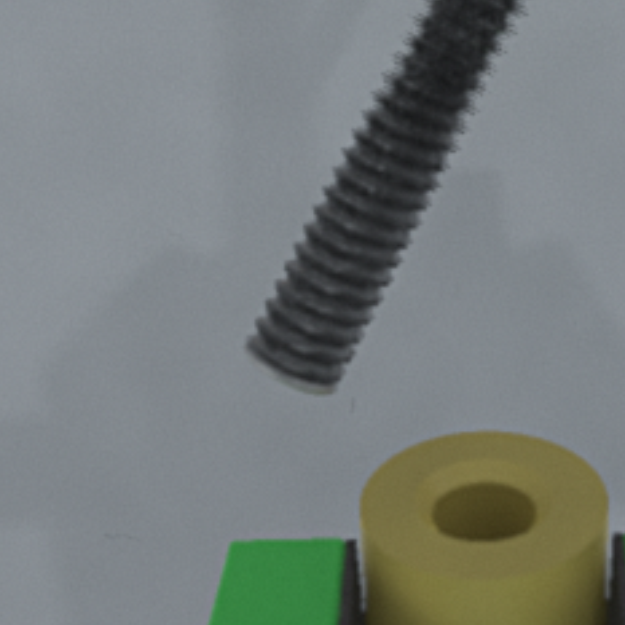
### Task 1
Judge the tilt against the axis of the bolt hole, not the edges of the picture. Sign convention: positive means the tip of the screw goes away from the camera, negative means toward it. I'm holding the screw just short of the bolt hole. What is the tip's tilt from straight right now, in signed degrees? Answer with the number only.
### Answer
-12

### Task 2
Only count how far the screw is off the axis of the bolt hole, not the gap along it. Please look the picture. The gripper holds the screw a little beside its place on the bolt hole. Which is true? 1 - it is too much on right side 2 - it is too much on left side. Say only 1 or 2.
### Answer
2

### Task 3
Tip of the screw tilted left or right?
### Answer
Left

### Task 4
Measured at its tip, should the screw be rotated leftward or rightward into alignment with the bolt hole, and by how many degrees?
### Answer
Rightward, 29°
